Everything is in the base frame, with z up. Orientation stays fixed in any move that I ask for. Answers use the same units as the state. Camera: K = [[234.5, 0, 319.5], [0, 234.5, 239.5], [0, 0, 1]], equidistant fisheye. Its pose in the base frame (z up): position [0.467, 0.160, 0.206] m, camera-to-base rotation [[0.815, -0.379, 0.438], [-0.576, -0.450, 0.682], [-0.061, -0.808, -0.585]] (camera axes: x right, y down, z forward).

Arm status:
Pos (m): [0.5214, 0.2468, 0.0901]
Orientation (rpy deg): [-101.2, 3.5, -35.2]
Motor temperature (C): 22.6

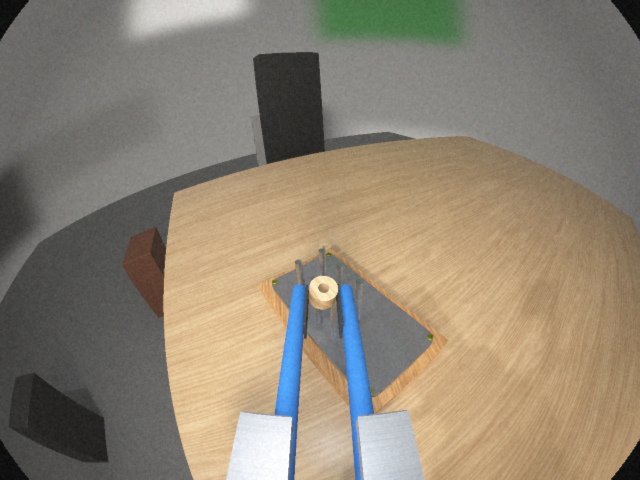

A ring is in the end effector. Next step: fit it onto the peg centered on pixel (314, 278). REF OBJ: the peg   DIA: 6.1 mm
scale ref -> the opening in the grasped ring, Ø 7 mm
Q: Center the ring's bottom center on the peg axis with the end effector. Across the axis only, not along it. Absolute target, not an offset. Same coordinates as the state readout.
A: [0.5307, 0.2697, 0.0901]
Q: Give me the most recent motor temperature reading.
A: 22.6 C
